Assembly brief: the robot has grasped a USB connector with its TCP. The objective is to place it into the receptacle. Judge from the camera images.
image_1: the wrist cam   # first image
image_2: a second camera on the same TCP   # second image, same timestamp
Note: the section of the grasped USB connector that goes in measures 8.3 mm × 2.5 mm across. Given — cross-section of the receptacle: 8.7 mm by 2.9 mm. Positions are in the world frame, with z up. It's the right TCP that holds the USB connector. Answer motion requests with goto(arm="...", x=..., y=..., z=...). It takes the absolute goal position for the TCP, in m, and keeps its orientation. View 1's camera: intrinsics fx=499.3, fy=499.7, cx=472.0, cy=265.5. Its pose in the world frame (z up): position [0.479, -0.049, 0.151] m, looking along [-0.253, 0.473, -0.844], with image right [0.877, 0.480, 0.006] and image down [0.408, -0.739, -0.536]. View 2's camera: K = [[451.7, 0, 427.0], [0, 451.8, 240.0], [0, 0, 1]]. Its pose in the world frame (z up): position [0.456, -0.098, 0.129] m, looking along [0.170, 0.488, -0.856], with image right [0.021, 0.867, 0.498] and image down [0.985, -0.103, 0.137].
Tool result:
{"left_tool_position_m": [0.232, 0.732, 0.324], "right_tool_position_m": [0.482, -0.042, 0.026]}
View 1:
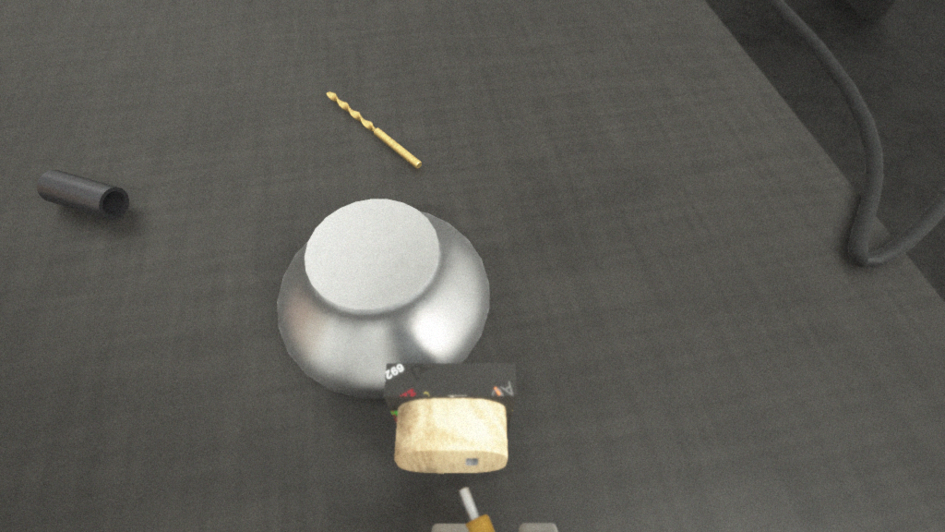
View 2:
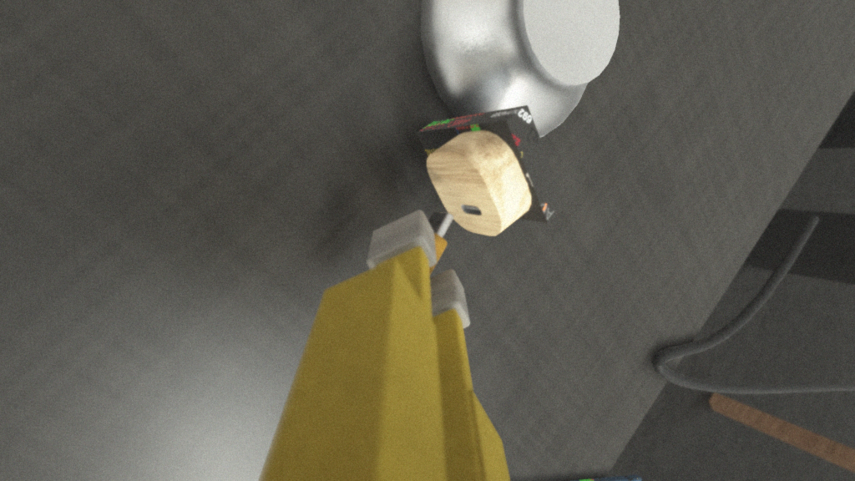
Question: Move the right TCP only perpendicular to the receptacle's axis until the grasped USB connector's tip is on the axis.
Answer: goto(arm="right", x=0.484, y=-0.041, z=0.030)
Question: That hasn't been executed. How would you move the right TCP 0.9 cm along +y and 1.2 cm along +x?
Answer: goto(arm="right", x=0.494, y=-0.033, z=0.026)
